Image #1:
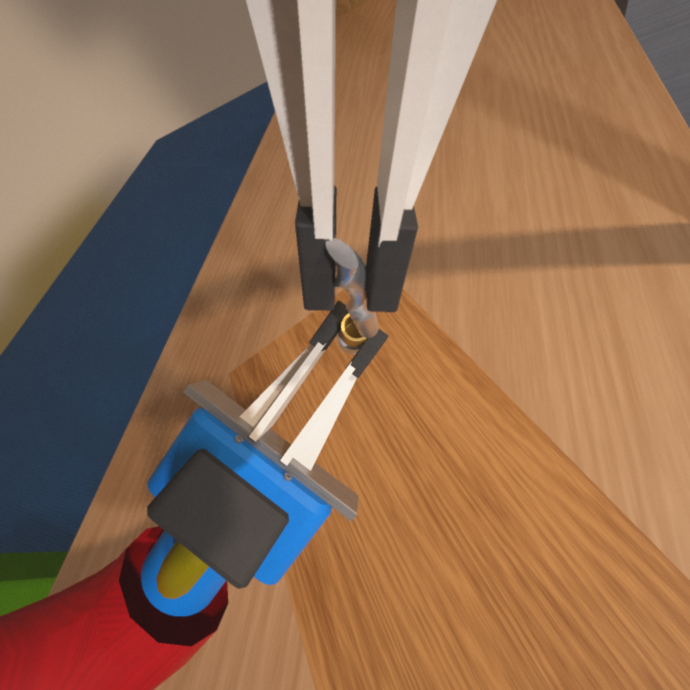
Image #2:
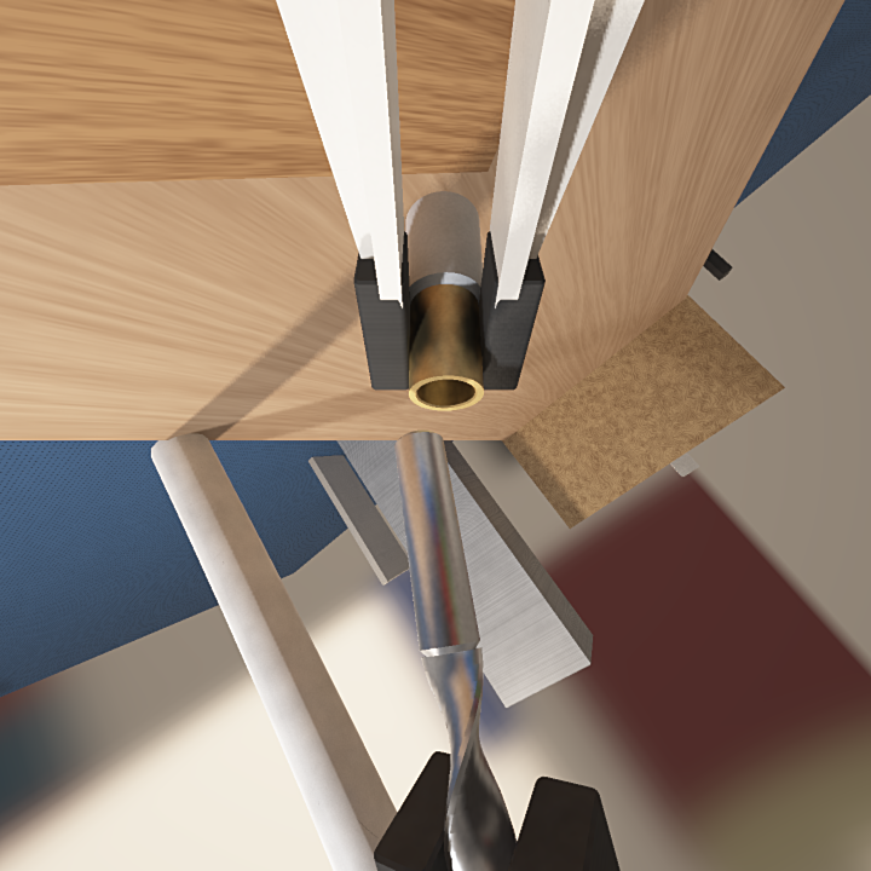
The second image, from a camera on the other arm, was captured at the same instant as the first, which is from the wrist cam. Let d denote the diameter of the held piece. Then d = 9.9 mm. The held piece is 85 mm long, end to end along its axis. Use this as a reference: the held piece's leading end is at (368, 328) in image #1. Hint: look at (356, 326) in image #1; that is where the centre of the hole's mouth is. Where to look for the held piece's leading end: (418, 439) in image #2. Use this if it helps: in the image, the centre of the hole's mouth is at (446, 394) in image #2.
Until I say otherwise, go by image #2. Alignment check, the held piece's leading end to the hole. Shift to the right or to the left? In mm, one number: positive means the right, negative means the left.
+5.8
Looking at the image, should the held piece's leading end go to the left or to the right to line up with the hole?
right
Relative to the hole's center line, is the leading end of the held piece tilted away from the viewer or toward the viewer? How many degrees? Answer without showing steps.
away, 5°
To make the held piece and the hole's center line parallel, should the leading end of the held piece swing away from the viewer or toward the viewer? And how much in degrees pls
toward, 5°
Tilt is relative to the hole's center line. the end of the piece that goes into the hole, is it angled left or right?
left
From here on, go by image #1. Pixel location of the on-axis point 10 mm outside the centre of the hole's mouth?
(357, 322)
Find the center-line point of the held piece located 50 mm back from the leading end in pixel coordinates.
(357, 298)
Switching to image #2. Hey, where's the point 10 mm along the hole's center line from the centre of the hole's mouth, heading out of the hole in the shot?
(447, 439)
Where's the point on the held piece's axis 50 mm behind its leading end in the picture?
(464, 742)
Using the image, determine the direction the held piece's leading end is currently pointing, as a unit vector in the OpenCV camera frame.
[-0.15, -0.88, 0.45]
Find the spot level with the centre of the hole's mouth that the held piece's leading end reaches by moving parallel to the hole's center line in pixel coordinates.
(418, 396)
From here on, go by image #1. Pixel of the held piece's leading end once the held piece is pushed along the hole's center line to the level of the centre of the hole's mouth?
(366, 331)
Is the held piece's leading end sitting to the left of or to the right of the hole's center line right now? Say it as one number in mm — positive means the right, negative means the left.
+5.1
